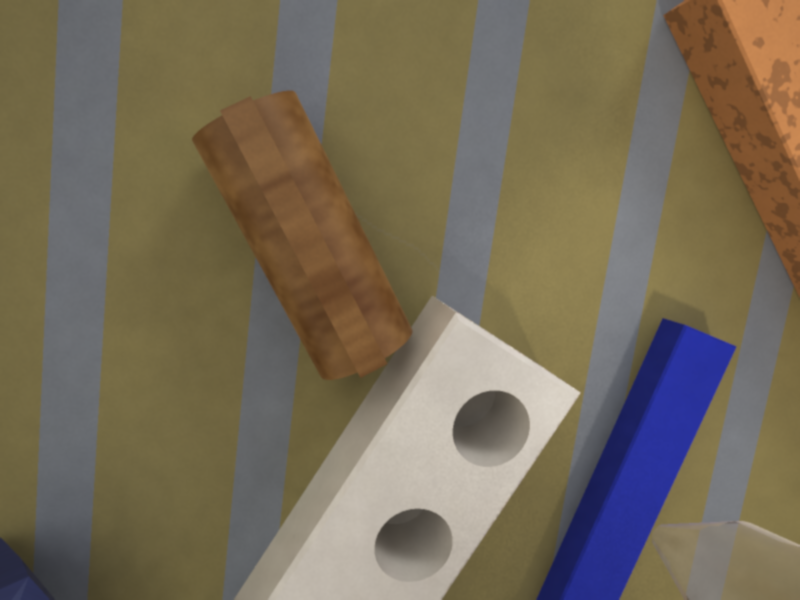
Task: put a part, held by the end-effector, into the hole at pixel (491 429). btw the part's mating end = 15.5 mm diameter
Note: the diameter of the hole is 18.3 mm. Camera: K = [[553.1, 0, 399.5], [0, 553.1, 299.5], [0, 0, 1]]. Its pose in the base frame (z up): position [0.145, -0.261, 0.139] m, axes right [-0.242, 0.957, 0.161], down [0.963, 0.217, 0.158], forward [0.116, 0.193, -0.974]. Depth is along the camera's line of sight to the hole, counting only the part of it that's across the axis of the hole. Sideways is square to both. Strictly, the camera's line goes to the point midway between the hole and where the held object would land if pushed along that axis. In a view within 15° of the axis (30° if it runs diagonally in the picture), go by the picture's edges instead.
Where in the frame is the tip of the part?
(662, 536)

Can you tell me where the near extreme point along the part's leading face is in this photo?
(654, 529)

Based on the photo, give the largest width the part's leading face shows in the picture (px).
25

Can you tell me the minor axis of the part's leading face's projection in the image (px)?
20

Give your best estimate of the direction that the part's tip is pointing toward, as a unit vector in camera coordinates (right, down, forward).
[-0.24, 0.01, 0.97]

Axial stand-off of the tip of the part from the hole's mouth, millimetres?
40.6 mm

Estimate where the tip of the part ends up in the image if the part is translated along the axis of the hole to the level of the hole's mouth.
(552, 435)

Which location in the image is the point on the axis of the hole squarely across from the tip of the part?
(576, 530)

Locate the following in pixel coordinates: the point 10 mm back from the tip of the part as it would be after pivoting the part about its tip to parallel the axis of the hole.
(705, 577)

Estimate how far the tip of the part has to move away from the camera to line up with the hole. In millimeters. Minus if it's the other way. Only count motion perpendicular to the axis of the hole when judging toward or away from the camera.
-12.0

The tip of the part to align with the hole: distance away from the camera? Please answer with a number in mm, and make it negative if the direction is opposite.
-12.0

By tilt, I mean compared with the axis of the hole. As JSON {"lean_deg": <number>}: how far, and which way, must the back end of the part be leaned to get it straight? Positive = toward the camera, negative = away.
{"lean_deg": -4}

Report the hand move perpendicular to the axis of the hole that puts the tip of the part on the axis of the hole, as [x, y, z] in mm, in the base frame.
[1.1, -15.0, 0.0]

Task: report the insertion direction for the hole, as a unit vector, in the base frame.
[0.00, 0.00, -1.00]

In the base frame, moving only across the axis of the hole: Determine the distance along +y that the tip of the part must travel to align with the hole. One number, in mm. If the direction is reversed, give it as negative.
-15.0

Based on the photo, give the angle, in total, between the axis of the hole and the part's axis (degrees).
11
